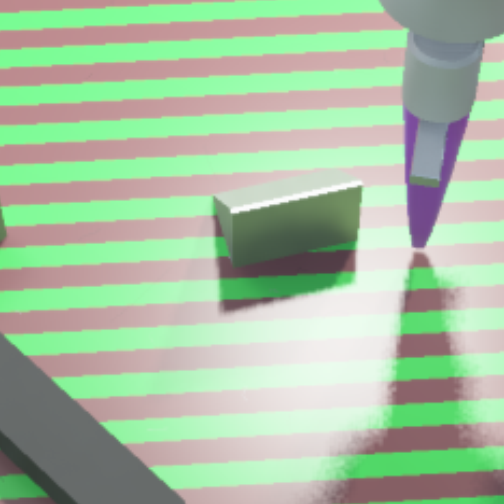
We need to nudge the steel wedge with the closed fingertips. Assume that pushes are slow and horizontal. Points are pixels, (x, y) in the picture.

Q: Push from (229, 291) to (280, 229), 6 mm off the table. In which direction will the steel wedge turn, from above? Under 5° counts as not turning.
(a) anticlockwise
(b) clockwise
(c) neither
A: b
